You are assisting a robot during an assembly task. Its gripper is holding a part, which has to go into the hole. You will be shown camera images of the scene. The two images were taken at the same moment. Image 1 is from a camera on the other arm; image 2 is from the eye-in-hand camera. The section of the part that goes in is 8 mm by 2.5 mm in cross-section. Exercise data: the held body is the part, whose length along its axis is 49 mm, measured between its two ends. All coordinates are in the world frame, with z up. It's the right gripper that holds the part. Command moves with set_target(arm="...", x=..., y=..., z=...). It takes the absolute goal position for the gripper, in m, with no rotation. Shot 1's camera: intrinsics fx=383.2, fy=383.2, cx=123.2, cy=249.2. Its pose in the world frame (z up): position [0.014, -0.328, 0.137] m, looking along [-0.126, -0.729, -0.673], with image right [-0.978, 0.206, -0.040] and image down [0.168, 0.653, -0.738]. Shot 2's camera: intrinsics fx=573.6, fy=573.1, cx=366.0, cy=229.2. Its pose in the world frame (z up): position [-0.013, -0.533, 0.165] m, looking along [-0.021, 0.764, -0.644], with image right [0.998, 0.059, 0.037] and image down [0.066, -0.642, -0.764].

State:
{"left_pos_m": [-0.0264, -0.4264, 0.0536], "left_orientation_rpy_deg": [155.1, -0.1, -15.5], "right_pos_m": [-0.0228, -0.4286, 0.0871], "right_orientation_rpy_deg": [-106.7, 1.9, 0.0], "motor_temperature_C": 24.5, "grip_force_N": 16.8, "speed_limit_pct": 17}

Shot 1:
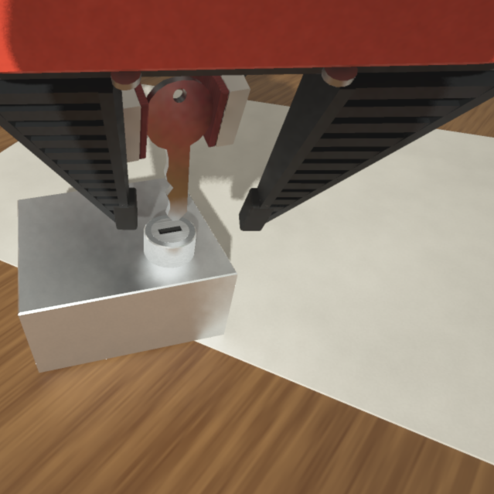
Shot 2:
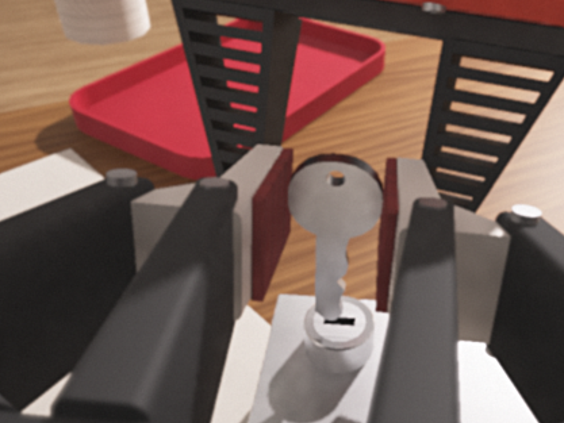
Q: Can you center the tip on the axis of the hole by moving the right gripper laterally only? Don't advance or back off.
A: set_target(arm="right", x=-0.0205, y=-0.4268, z=0.0871)
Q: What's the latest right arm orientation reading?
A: [-106.7, 1.9, 0.0]
